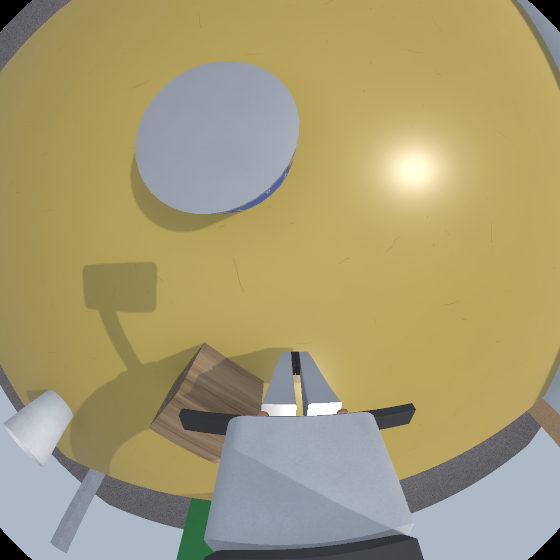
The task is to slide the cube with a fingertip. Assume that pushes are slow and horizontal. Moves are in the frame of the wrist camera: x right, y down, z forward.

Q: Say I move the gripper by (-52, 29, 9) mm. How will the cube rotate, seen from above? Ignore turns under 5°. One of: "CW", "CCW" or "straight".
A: straight

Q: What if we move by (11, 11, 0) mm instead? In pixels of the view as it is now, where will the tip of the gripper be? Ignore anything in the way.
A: (311, 370)
